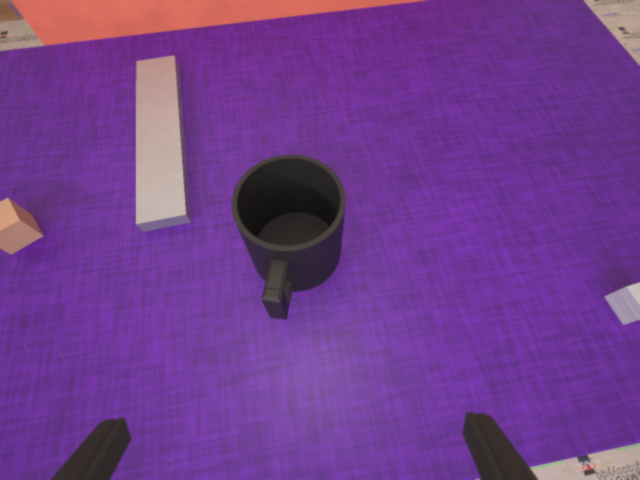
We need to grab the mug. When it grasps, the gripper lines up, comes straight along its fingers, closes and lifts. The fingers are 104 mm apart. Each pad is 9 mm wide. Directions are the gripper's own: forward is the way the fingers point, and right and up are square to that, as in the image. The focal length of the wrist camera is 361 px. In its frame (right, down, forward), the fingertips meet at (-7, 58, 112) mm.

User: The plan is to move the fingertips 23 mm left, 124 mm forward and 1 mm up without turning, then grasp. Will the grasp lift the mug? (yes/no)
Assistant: no
